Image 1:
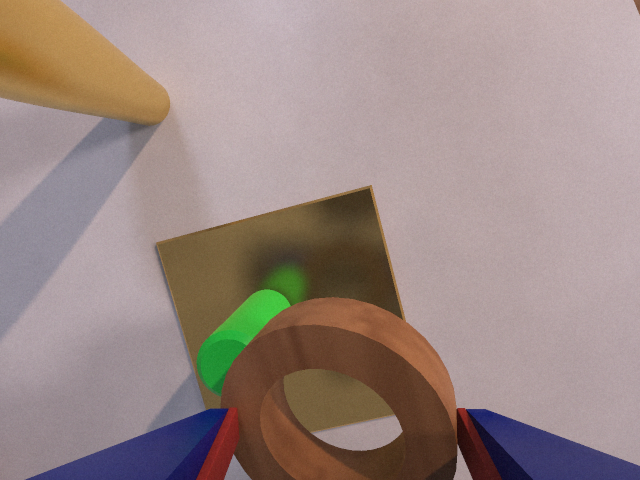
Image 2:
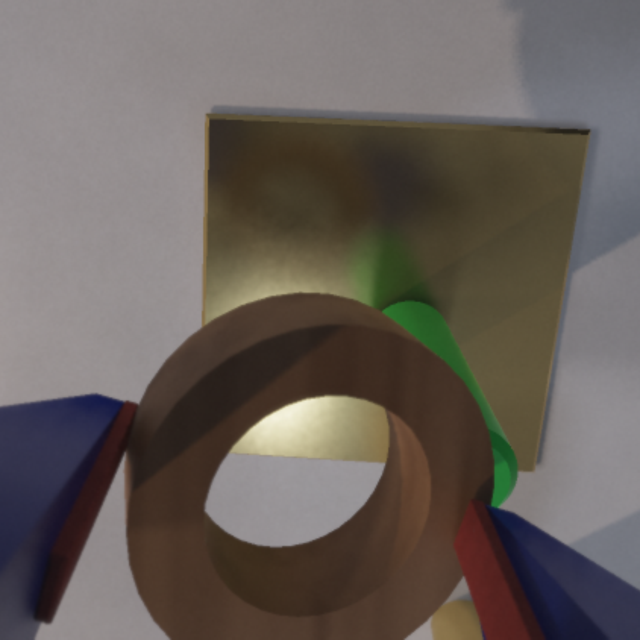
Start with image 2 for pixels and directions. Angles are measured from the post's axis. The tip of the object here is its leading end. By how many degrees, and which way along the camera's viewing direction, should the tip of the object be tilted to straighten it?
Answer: 2° toward the camera

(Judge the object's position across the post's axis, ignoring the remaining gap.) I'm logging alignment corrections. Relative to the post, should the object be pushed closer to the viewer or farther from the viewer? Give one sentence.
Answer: It should be pushed farther from the viewer.

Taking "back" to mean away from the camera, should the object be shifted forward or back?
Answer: back

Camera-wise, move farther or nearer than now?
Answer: Farther

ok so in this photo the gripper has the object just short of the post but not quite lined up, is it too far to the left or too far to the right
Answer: too far to the left

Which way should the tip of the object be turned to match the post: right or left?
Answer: Right

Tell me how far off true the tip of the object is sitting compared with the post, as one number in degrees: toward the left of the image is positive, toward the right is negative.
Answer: 16°
